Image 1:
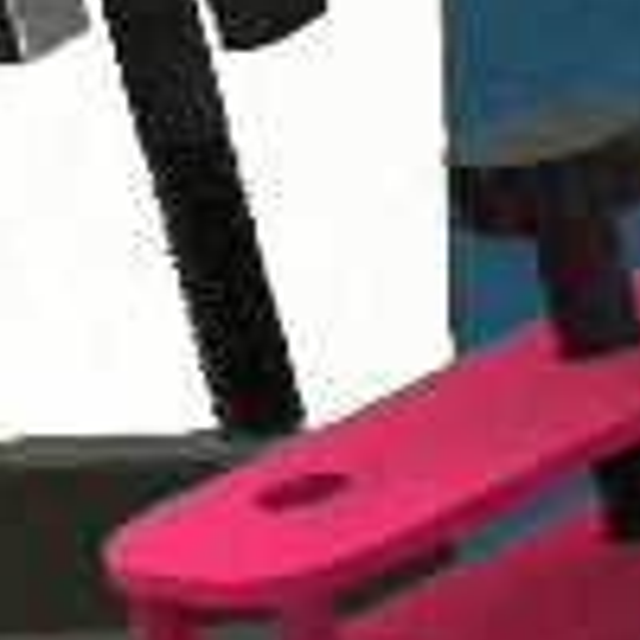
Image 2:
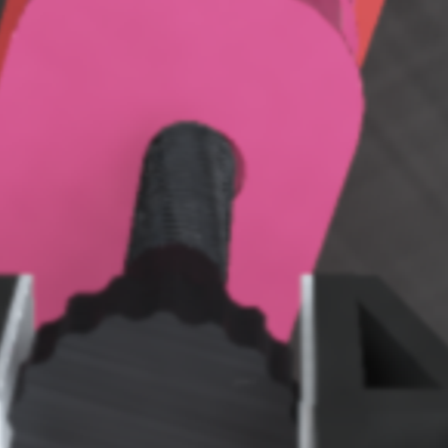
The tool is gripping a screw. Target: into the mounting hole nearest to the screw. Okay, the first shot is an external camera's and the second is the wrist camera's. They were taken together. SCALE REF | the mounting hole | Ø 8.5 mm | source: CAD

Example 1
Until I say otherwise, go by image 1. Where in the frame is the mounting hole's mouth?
(302, 491)
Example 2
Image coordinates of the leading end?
(263, 428)
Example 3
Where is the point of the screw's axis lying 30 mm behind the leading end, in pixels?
(173, 94)
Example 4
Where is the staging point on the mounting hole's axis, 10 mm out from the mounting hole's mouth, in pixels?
(273, 382)
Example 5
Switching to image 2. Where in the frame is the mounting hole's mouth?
(197, 170)
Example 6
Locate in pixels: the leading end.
(189, 162)
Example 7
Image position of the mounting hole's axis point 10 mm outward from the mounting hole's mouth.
(192, 213)
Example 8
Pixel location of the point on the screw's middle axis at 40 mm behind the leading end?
(163, 371)
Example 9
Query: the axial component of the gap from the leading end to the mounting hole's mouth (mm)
7 mm
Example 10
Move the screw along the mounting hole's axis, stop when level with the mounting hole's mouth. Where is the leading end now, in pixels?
(193, 133)
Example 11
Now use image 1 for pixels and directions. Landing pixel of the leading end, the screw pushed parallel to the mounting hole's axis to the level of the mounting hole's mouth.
(284, 507)
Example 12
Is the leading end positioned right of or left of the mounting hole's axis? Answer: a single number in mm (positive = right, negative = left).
-2
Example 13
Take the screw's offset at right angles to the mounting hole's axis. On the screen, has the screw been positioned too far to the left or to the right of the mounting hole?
It has been positioned too far to the left.
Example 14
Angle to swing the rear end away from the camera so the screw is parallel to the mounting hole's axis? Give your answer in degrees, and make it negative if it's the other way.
0
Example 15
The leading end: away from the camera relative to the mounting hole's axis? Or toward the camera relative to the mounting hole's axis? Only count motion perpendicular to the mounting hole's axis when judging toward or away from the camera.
Toward
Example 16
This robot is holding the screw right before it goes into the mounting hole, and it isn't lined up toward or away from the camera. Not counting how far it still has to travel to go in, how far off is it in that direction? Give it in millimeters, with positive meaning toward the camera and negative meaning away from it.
+3 mm
